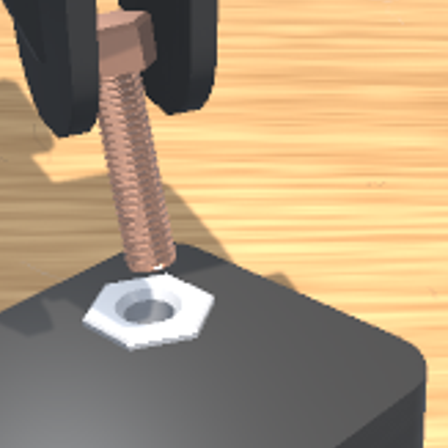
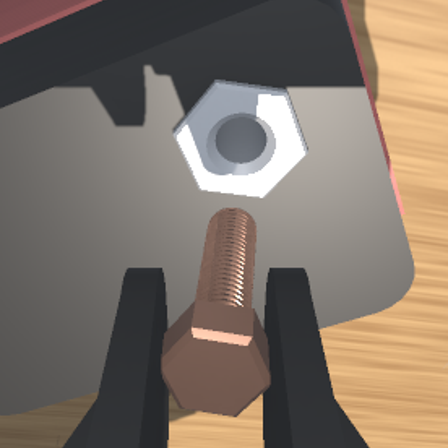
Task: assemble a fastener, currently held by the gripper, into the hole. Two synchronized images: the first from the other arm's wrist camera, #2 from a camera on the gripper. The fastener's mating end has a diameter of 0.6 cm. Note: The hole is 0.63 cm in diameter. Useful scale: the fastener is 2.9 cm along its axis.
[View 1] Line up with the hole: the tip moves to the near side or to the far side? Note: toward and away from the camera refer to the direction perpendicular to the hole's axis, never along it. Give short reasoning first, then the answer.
View 1: tip at [152, 262], hole at [148, 305]
View 2: tip at [232, 229], hole at [241, 145]
Let g be the gap along the axis, d the offset away from view 1's camera, and s the offset to the right in view 1
s ≈ 0.8 mm
In view 1 it looks 5.0 mm out along the axis: 0.85 g + 0.52 d = 5.0
In view 2 it looks 9.5 mm out along the axis: 0.5 g - 0.8 d + 0.33 s = 9.5
Solving: g = 9.4 mm, d = -5.7 mm
Answer: Far side
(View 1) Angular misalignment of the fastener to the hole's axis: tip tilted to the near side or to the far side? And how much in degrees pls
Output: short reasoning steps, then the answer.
If it were straight, the fastener would be seen about 61° from end-on
It's seen about 67° from end-on
Its rear end leans 67 - 61 = 6° to the far side, so its tip points to the near side
Answer: Near side, 6°
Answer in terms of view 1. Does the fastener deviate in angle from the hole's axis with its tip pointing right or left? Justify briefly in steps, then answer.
Tip at [152, 262]
20 mm back along its center line: [118, 98]
If it were straight, that would be at [140, 101]
The difference has a component of 21.3 px left
At about 9.15 px/mm, that's 21.3 / 9.15 = 2.3 mm
Its rear end leans asin(2.3 / 20) = 7° that way, so its tip points right
Answer: Right
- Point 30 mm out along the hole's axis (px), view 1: [131, 77]
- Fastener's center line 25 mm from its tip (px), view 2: [217, 353]
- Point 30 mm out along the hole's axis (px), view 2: [248, 308]
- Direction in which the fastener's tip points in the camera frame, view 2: [0.07, -0.60, 0.79]
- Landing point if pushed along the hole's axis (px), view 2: [231, 185]
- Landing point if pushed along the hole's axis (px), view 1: [157, 330]
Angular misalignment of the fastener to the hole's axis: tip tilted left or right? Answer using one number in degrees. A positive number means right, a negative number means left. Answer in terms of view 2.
4
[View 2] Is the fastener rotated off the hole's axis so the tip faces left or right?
Right
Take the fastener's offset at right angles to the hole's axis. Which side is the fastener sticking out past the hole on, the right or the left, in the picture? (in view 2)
left
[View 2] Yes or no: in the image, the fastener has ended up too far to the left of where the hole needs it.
Yes
